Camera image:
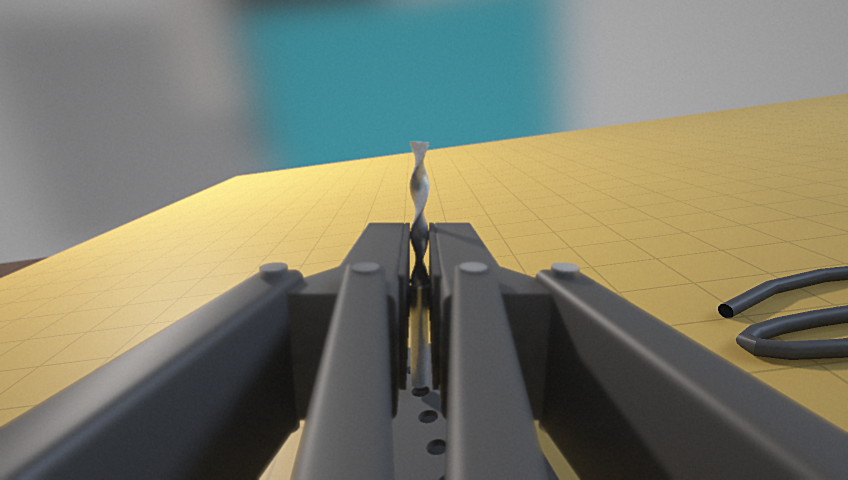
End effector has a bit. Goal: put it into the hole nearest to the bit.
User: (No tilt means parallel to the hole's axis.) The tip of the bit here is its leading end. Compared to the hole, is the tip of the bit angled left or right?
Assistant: Left.

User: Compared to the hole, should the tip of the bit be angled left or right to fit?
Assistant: Right.

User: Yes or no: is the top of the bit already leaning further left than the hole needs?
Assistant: no
